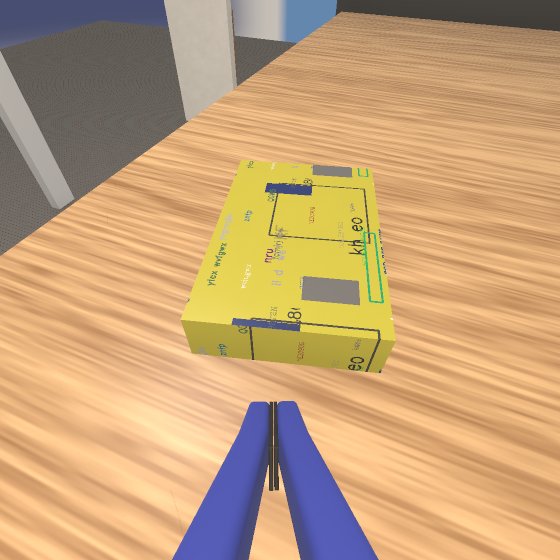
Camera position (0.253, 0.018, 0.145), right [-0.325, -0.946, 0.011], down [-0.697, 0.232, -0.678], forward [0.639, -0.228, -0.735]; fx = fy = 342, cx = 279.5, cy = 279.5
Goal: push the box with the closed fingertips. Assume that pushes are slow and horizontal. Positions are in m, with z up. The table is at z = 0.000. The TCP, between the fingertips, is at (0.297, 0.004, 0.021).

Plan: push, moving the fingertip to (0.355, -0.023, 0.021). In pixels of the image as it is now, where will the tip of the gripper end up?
(288, 286)

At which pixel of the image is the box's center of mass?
(297, 245)

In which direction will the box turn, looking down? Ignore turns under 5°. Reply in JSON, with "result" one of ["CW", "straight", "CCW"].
{"result": "straight"}

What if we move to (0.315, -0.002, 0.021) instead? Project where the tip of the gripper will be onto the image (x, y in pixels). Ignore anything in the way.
(273, 370)

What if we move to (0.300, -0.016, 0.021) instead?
(320, 393)
